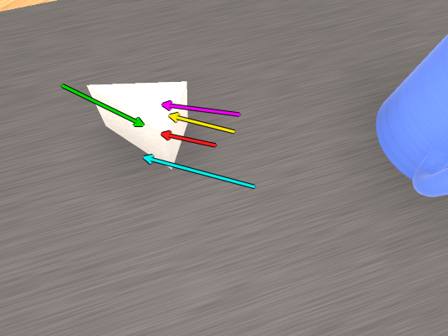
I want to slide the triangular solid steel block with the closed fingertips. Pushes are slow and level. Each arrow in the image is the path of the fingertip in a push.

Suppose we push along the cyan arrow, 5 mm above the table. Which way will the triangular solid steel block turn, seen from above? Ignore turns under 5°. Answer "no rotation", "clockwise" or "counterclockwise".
clockwise
